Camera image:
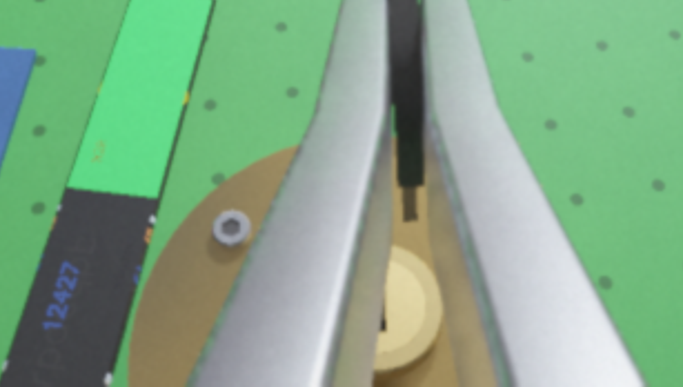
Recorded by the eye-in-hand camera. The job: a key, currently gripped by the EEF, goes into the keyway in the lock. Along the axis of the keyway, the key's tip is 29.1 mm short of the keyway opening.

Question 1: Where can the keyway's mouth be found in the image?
[378, 304]

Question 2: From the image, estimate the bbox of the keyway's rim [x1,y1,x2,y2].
[370, 277, 387, 333]

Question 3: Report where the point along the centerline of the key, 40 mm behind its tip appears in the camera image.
[405, 45]

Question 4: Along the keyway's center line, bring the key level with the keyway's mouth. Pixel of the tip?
[399, 294]

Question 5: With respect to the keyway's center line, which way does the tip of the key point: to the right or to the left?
Right

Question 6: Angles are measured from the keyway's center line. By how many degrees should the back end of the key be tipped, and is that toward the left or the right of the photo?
3°, toward the right.

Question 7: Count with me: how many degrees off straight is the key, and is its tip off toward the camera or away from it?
5 degrees, away from the camera.

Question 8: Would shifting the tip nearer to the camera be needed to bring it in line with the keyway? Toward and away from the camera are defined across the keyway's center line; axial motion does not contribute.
Yes

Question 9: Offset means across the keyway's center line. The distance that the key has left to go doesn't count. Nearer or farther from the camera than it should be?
farther
